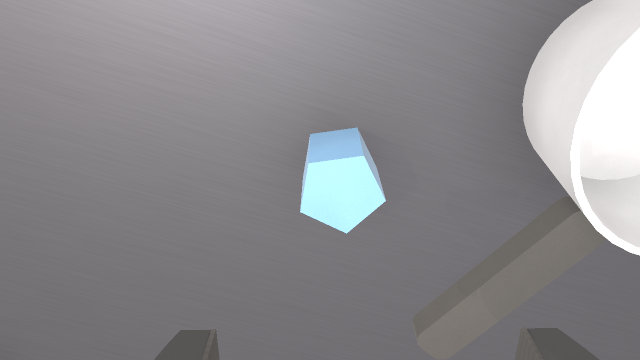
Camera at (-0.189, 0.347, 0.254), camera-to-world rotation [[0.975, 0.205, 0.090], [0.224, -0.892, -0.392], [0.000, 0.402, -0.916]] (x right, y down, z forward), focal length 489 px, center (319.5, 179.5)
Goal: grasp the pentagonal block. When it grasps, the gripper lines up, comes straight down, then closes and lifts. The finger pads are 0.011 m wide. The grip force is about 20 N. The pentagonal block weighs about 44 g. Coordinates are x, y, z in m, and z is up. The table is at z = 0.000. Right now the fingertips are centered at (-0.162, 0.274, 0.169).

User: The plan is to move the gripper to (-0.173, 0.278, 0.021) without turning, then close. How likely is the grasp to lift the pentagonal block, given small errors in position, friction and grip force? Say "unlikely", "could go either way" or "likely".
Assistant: unlikely

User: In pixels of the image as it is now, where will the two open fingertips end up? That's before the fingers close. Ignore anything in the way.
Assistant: (253, 123) and (387, 122)

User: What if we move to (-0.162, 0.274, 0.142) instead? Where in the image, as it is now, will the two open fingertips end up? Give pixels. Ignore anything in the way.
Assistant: (237, 276) and (480, 275)
